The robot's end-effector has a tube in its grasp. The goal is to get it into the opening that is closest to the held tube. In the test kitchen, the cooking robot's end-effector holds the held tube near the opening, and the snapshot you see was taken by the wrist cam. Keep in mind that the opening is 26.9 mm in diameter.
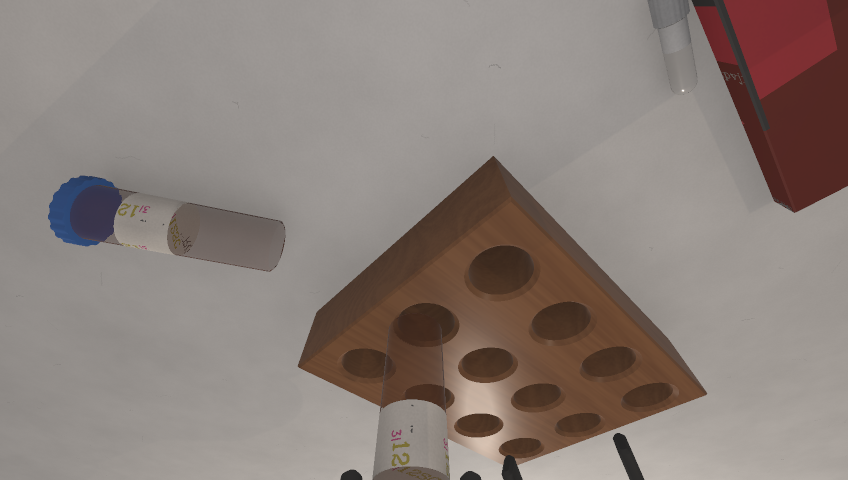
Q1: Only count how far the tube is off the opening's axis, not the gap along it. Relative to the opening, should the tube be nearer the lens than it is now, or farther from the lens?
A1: Nearer

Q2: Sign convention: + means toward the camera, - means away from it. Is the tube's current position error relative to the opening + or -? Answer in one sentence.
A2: The error is -.

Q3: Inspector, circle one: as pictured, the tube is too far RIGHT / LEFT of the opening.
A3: Left
